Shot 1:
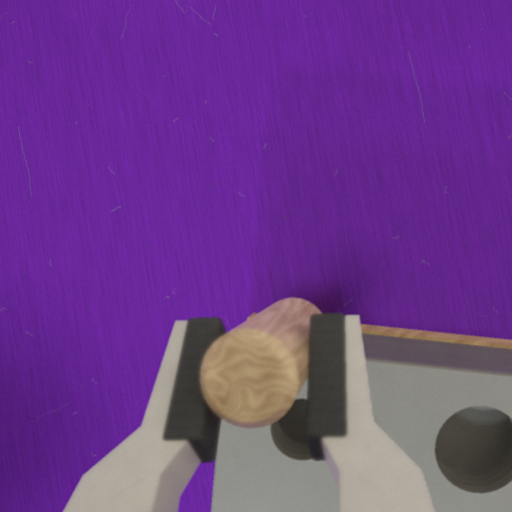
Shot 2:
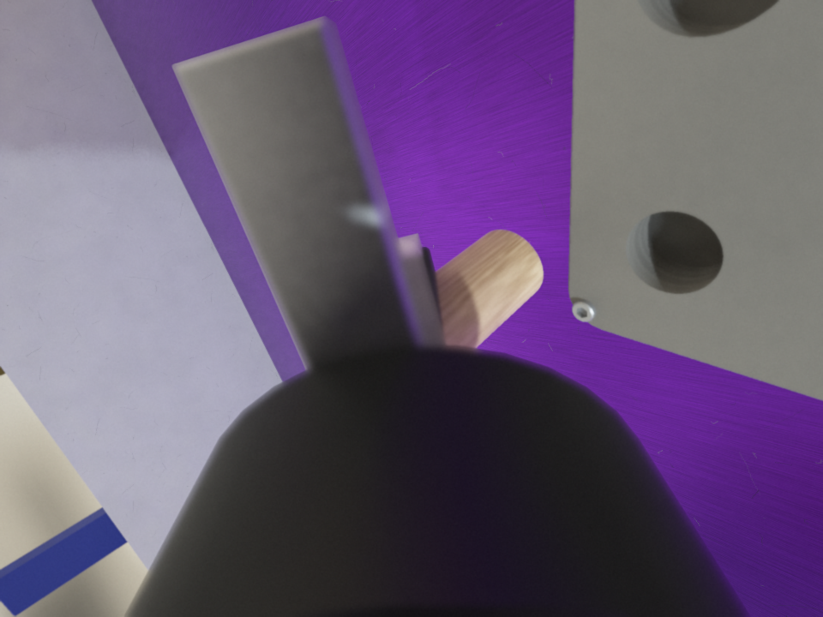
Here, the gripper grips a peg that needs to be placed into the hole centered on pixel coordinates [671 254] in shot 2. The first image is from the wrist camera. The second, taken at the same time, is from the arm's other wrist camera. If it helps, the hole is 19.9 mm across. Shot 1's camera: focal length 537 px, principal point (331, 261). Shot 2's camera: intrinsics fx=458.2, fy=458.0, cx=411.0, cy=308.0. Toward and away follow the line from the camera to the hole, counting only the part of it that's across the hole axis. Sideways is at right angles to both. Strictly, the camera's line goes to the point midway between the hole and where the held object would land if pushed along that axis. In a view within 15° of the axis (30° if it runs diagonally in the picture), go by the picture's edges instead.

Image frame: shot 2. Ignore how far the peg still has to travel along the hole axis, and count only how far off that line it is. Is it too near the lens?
No
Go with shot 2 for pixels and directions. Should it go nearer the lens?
Yes
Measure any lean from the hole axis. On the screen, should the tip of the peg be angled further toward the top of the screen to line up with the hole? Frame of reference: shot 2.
No
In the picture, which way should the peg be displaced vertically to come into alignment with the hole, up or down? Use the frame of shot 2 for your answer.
Down
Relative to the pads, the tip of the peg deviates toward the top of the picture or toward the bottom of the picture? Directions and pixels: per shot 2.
Up
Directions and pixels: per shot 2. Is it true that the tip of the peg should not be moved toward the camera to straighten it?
Yes
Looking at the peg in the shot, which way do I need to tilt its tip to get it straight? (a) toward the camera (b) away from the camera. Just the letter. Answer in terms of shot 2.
b
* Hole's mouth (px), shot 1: (301, 429)
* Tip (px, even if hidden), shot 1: (294, 330)
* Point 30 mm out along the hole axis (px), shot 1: (290, 472)
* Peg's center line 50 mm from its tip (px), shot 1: (251, 376)
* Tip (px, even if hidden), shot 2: (513, 261)
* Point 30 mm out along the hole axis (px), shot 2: (608, 320)
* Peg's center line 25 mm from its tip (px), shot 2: (451, 312)
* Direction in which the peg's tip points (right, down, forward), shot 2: [0.68, -0.53, 0.51]
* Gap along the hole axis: 12.0 mm
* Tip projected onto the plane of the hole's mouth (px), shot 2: (538, 242)
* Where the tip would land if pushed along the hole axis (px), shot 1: (298, 323)
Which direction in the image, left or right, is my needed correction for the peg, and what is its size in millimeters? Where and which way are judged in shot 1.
Right, 12.6 mm
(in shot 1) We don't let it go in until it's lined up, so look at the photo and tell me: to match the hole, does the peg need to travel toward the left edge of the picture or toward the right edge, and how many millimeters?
Toward the right edge, 12.6 mm
